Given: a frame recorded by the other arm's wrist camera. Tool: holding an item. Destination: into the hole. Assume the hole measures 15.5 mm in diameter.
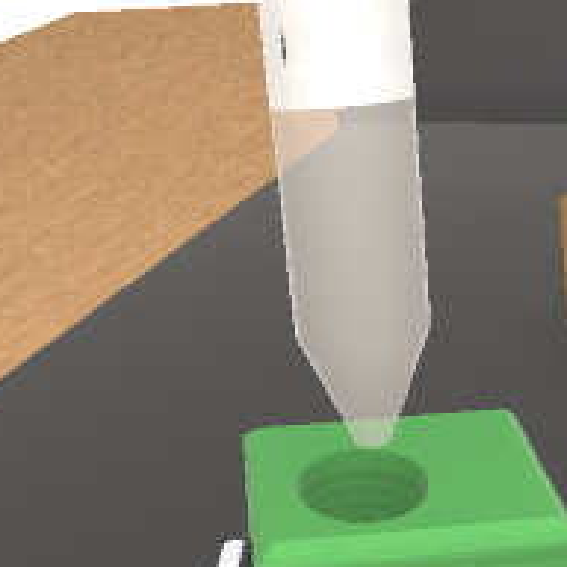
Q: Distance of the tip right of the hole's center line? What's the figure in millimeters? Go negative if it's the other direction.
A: 1
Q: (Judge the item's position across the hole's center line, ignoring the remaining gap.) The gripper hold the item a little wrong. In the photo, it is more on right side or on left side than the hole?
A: Right side
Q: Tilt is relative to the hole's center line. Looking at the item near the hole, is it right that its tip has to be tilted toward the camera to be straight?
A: No
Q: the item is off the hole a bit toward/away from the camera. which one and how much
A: away, 1 mm
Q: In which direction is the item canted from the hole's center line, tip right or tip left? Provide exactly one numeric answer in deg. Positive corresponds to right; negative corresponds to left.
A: 5
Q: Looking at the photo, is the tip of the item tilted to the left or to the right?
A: To the right.
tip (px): (373, 441)
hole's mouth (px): (363, 483)
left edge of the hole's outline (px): (297, 483)
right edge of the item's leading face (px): (389, 440)
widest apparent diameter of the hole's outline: 133 px
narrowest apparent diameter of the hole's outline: 74 px
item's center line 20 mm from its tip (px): (358, 272)
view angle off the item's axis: 68°
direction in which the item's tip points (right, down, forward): [0.08, 0.94, 0.33]
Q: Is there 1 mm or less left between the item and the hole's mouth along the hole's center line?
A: no
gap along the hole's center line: 5 mm
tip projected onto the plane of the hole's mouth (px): (373, 476)
